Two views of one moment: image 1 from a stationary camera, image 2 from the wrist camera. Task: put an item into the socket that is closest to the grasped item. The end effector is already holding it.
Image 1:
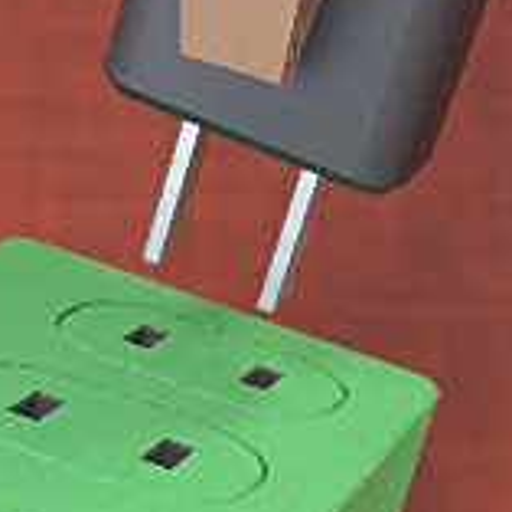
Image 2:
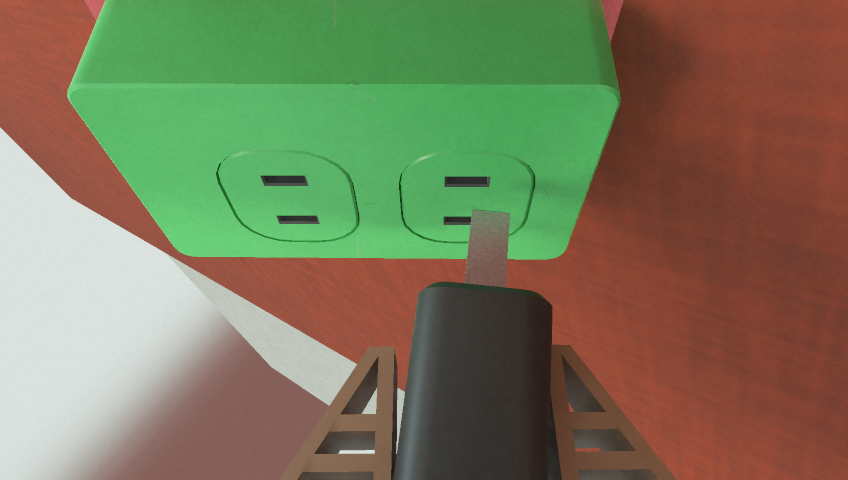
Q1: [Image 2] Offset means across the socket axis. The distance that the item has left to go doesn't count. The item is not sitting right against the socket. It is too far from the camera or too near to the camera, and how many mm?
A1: Too near to the camera, by 1.5 mm.
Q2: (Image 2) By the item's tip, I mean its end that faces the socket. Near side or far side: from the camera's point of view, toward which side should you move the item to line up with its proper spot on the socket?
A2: Far side
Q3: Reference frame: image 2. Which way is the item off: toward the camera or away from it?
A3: Toward the camera, 1.5 mm.
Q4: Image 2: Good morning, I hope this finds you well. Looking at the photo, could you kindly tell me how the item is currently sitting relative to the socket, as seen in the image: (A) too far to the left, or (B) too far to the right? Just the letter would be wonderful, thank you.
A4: B
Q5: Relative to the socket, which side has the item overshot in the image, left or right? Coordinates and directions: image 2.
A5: Right
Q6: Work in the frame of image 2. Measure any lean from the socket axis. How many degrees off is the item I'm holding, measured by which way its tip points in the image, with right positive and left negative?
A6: 6°
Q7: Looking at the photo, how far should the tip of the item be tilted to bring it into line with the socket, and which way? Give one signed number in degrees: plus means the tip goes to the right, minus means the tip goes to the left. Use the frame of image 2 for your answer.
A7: -6°
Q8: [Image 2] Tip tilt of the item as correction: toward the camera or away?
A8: As correction, the tip should be tilted 3° away from the camera.
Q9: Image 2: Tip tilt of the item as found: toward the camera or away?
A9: As found, the tip is tilted 3° toward the camera.
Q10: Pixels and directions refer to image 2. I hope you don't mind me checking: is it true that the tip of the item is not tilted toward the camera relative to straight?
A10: No
